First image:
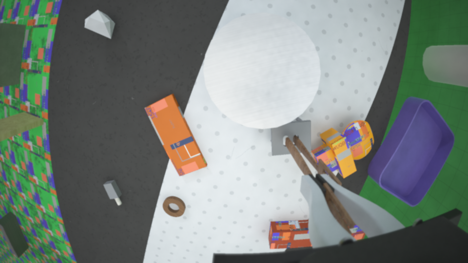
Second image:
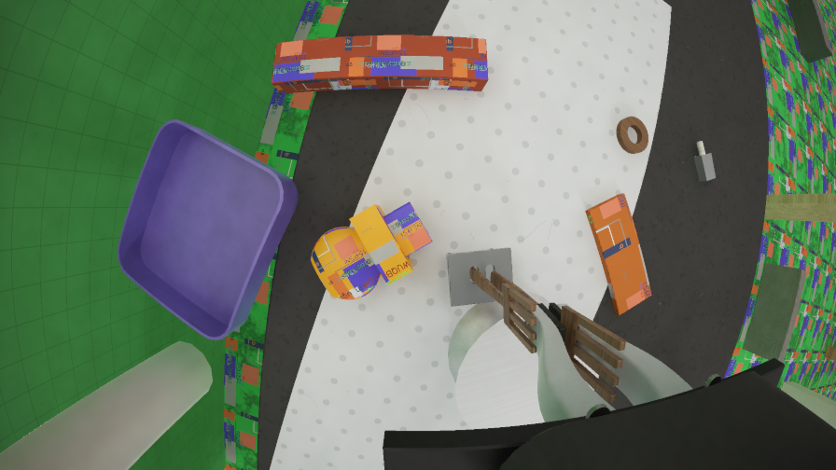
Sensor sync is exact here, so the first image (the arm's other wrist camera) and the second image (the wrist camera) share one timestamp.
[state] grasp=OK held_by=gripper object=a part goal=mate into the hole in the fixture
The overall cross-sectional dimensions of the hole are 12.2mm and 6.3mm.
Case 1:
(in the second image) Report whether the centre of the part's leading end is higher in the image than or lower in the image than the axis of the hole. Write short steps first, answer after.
Leading end at [492, 276], hole at [490, 273]
Gap along the axis ≈ 2.9 mm
Pushed straight in, it lands at [491, 275]
Its miss has a component of 2.7 px down in the image
Scale that way ≈ 1.48 px/mm
Offset = 2.7 / 1.48 = 1.8 mm
Final answer: Lower
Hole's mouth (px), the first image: [286, 141]
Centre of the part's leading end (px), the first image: [286, 140]
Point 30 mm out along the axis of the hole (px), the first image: [292, 151]
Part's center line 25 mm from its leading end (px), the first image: [291, 148]
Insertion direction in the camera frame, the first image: [0.03, -0.27, 0.96]
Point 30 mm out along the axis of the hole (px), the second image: [502, 282]
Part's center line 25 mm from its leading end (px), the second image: [502, 284]
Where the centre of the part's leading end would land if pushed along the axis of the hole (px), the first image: [285, 139]
